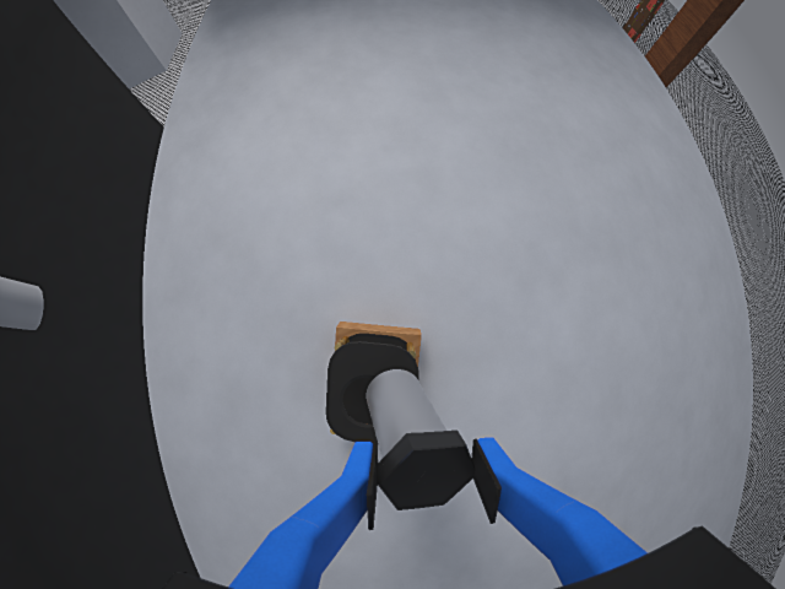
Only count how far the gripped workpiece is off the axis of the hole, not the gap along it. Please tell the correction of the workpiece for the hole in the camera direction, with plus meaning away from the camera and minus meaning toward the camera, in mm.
+13 mm
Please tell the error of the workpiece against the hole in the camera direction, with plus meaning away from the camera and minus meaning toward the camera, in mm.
-13 mm
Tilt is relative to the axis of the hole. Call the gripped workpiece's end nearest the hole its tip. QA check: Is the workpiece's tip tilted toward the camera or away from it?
The tip is tilted 11° toward the camera.
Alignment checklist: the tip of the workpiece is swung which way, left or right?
left
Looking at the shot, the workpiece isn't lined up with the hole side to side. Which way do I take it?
Left
